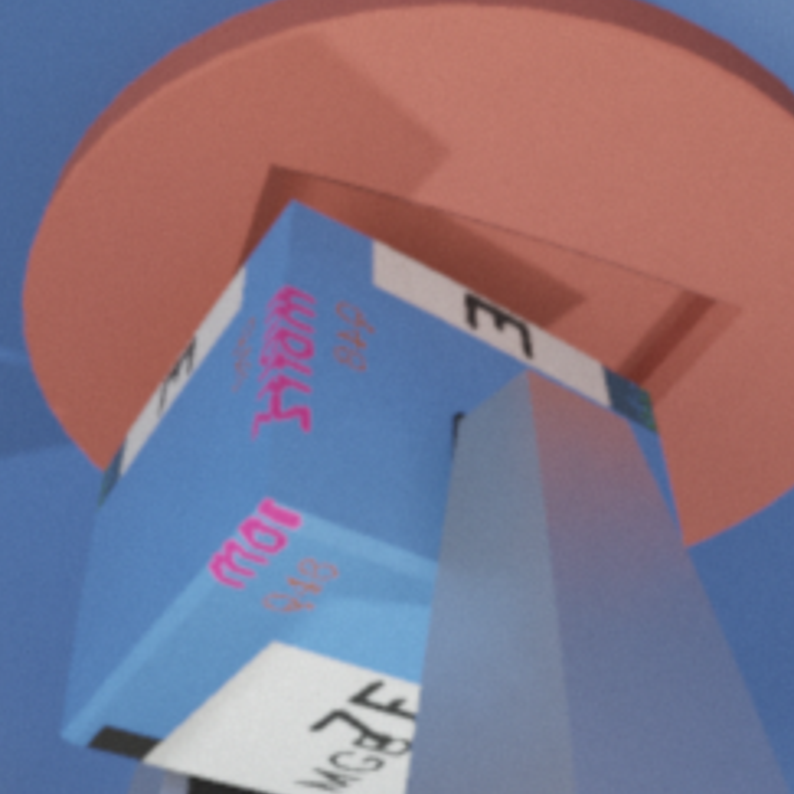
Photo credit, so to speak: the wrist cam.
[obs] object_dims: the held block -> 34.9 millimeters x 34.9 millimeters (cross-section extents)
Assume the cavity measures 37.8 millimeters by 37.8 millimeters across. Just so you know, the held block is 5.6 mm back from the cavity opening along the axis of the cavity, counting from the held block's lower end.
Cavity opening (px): (433, 386)
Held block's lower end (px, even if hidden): (365, 421)
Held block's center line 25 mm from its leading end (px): (366, 675)
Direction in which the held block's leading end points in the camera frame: [-0.04, -0.84, 0.53]
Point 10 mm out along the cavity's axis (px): (432, 476)
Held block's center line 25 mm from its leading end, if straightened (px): (352, 689)
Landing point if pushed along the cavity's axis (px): (368, 371)
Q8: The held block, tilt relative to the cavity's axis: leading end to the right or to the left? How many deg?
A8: Left, 2°
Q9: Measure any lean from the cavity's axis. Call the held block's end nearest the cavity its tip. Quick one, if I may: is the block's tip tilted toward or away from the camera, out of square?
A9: Away
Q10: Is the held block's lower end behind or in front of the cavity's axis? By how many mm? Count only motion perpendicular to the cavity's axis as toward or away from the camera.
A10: In front, 1.8 mm
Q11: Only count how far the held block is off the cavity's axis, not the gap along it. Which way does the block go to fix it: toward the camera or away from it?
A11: Away from the camera, 1.8 mm.
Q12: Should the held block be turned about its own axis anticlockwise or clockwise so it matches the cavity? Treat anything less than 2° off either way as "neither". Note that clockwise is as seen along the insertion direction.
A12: Anticlockwise
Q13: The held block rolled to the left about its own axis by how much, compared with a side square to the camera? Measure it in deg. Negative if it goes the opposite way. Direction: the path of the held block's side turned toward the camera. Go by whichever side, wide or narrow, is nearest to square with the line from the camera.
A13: -33
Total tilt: 6°
